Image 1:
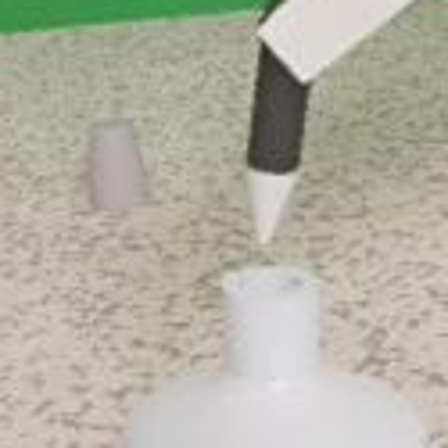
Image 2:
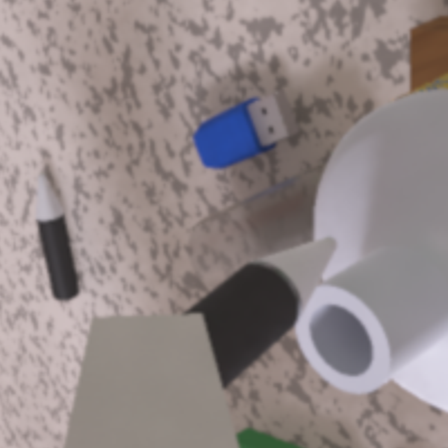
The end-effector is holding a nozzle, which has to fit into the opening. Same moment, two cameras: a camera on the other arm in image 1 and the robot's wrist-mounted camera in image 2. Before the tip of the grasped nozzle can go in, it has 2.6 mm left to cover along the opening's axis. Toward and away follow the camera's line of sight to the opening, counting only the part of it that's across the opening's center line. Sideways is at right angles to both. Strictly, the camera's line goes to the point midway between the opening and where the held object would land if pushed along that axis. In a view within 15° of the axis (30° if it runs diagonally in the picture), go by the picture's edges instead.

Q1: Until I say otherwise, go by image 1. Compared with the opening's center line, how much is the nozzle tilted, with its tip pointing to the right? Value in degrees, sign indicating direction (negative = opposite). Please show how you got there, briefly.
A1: Tip at (262, 242)
30 mm back along its center line: (279, 109)
If it were straight, that would be at (262, 106)
The difference has a component of 17.3 px to the right
At about 4.72 px/mm, that's 17.3 / 4.72 = 3.7 mm
Its back end leans asin(3.7 / 30) = 7° that way, so its tip points to the left
So: -7
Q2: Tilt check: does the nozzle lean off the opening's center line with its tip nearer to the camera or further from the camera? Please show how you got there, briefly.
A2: If it were straight, the nozzle would be seen about 72° from end-on
It's seen about 69° from end-on
Its back end leans 72 - 69 = 3° nearer to the camera, so its tip points further from the camera
So: further
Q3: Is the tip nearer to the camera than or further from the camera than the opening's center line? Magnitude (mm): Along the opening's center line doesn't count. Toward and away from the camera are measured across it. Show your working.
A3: Image 1: tip at (262, 242), opening at (270, 282)
Image 2: tip at (331, 243), opening at (340, 340)
Let g be the gap along the axis, d the offset away from image 1's camera, and s the offset to the right in image 1
s ≈ -1.4 mm
In image 1 it looks 8.8 mm out along the axis: 0.94 g + 0.33 d = 8.8
In image 2 it looks -7.4 mm out along the axis: 0.75 g - 0.51 d - 0.43 s = -7.4
Solving: g = 2.5 mm, d = 19.4 mm
So: 19.4 mm further
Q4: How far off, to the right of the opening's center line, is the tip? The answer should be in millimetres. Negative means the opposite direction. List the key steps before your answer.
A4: Tip at (262, 242), opening at (270, 282)
Gap along the axis ≈ 2.6 mm
Pushed straight in, it lands at (263, 253)
Its miss has a component of 6.7 px to the left
Scale that way ≈ 4.72 px/mm
Offset = 6.7 / 4.72 = 1.4 mm
So: -1.4
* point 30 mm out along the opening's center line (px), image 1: (269, 139)
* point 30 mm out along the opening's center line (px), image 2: (216, 421)
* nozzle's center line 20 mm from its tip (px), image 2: (257, 305)
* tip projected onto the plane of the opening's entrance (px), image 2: (341, 237)
